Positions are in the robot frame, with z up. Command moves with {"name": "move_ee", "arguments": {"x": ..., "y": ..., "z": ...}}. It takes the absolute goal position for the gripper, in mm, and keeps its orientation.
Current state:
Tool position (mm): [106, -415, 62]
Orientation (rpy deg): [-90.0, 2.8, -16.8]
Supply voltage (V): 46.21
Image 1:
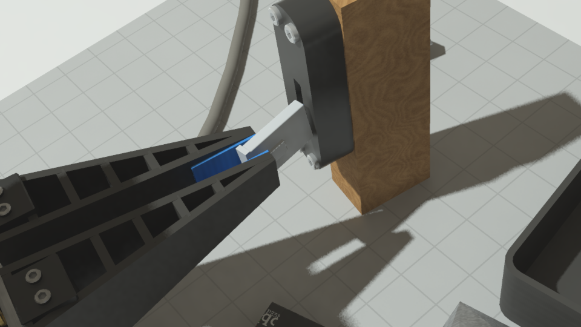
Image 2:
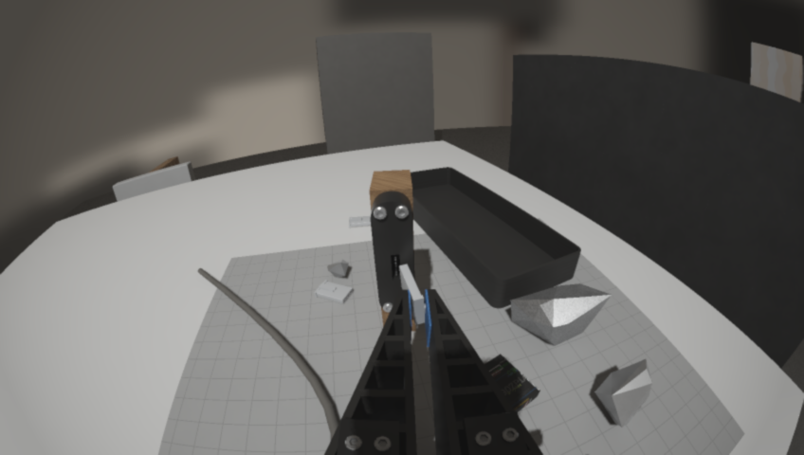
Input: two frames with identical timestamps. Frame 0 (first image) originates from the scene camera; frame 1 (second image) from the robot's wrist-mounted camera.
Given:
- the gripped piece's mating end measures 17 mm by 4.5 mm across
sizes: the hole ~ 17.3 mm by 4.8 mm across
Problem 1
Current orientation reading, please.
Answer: [-90.0, 2.8, -16.8]
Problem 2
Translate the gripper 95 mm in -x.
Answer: {"name": "move_ee", "arguments": {"x": 11, "y": -415, "z": 62}}
